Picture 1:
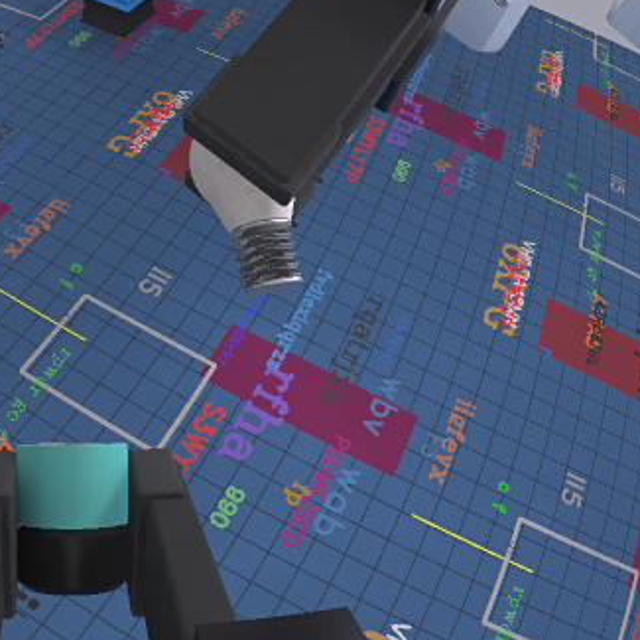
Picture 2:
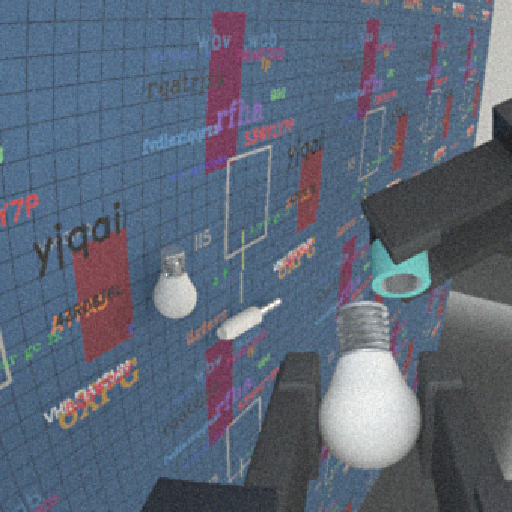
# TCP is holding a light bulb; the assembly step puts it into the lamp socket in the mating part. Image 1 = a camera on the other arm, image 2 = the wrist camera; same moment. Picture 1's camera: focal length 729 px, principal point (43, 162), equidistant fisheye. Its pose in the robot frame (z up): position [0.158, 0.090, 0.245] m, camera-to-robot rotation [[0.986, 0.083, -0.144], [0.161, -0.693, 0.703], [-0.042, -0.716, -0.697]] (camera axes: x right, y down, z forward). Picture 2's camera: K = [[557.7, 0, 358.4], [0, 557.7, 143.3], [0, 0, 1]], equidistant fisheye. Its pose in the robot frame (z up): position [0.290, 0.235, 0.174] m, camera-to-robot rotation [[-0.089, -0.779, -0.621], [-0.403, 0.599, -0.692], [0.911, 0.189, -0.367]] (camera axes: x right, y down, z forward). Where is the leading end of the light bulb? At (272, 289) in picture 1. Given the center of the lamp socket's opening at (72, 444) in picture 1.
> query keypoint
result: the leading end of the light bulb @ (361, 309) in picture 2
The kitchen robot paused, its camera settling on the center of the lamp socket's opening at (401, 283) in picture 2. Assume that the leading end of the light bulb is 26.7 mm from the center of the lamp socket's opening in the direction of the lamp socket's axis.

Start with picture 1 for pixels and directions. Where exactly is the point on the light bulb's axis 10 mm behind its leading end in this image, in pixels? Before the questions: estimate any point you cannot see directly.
(262, 237)
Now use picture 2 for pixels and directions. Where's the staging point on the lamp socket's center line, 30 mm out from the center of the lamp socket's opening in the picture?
(408, 374)
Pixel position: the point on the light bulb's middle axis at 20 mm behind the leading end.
(367, 394)
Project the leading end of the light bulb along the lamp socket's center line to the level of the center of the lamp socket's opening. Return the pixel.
(358, 216)
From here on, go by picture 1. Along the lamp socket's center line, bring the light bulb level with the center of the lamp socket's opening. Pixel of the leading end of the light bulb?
(281, 434)
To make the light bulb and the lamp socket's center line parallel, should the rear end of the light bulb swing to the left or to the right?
Right
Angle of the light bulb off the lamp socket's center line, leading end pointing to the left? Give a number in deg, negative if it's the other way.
-7
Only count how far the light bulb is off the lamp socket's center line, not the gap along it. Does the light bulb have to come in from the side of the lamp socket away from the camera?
Yes
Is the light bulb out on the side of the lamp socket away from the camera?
Yes
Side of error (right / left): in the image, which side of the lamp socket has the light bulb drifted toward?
Right
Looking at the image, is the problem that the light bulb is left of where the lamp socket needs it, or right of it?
It's right of it.
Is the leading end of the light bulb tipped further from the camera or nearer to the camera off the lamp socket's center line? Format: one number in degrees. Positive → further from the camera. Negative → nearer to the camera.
+2
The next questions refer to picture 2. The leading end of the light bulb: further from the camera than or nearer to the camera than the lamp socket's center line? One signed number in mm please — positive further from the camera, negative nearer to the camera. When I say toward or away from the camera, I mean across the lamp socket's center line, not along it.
-37
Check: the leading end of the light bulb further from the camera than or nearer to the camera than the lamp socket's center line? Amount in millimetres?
37 mm nearer
